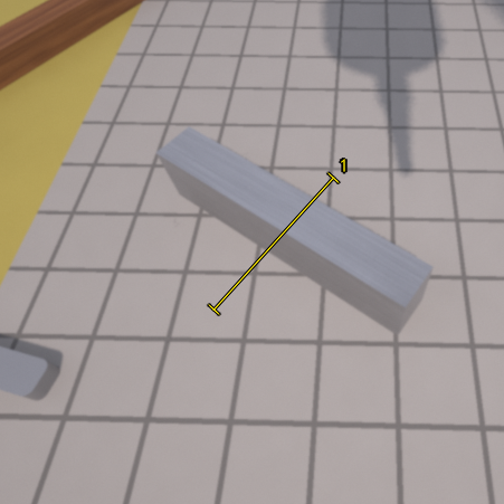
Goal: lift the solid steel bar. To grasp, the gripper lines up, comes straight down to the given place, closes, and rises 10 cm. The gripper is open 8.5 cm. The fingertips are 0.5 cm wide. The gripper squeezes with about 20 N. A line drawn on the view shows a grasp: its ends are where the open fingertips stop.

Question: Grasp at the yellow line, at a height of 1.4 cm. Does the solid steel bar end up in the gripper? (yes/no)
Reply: yes
